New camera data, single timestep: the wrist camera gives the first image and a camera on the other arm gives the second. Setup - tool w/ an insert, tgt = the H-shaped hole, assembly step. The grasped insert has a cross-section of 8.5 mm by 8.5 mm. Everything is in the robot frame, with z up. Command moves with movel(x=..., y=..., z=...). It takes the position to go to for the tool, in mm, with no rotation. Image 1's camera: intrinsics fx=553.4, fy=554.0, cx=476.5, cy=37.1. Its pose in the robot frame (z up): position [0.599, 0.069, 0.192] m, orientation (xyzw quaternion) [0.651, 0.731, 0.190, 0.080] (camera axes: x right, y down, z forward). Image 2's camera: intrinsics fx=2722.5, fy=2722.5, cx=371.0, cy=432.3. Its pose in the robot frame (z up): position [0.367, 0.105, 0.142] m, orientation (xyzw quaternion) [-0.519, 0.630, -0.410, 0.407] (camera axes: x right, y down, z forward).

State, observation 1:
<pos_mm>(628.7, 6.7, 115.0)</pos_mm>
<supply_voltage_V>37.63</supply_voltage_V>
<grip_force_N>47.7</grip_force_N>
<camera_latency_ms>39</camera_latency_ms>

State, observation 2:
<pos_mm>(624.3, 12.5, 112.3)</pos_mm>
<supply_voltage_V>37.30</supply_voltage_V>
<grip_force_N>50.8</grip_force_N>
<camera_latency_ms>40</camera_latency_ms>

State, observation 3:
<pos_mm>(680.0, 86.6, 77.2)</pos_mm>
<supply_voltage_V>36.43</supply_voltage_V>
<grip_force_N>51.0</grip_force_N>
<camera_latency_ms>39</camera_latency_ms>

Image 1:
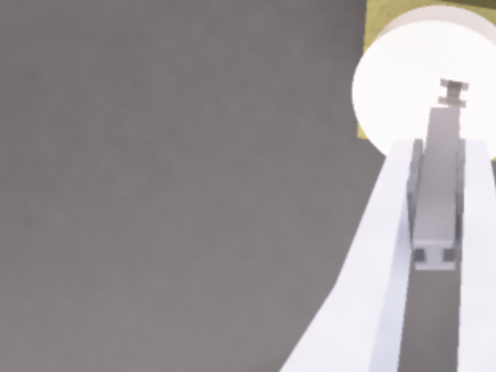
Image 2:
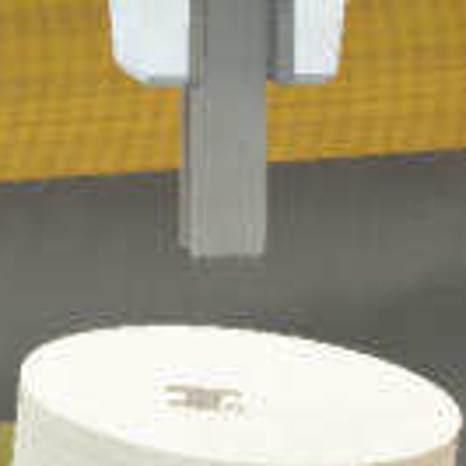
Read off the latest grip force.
51.0 N
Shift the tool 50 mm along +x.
movel(x=730.0, y=86.6, z=77.2)
